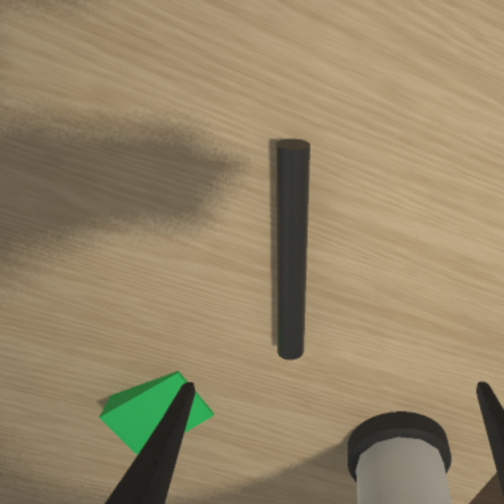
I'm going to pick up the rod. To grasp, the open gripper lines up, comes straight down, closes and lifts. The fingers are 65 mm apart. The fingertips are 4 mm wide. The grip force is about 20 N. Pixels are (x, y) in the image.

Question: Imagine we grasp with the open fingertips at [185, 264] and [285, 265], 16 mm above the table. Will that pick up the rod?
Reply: No.
